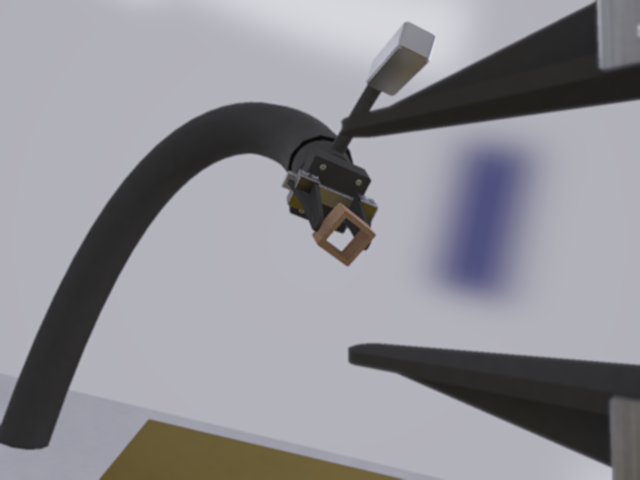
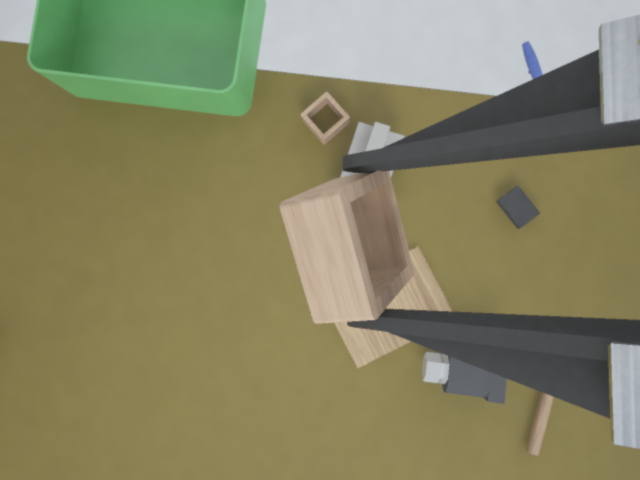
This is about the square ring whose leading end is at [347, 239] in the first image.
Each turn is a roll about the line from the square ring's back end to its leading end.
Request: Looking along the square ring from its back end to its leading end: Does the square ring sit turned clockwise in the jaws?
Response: No
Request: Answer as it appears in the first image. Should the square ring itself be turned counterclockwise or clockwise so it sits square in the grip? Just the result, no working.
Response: Counterclockwise
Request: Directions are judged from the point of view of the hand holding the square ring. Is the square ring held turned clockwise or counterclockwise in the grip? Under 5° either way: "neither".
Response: Counterclockwise
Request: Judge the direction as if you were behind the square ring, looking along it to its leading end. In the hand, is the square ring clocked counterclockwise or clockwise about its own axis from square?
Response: Counterclockwise
